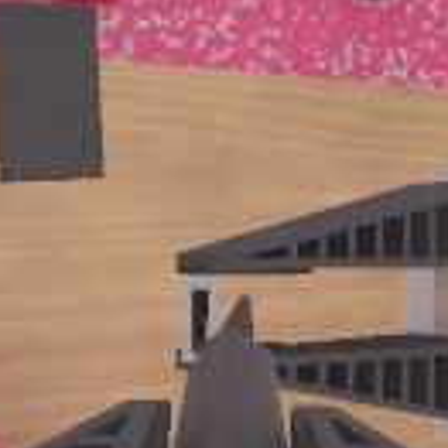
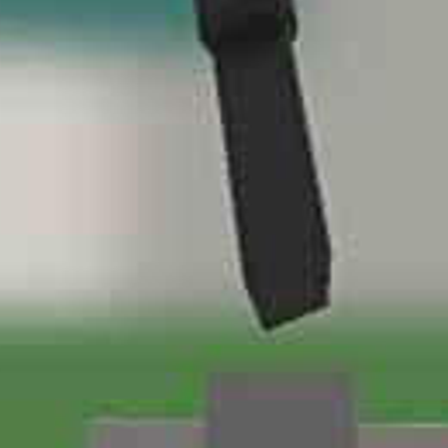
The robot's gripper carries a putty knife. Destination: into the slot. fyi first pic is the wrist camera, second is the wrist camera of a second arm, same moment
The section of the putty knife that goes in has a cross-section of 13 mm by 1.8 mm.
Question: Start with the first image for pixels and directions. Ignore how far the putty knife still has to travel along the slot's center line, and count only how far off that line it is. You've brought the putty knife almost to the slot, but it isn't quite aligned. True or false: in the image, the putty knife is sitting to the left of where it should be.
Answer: False

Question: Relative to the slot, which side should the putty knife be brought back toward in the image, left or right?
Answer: Left

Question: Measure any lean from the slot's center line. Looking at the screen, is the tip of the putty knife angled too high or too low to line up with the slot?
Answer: Too high

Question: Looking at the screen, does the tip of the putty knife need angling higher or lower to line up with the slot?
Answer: Lower

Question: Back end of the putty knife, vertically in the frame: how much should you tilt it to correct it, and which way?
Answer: 7°, up

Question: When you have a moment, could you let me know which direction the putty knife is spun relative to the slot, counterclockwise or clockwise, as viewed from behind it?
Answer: Clockwise

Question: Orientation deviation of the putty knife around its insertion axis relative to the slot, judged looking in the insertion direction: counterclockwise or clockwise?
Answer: clockwise

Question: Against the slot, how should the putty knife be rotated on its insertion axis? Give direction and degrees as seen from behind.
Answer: Anticlockwise 30°

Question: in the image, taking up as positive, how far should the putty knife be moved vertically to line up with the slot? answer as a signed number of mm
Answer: -1.9 mm

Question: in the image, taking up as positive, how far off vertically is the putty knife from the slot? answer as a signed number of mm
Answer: +1.9 mm
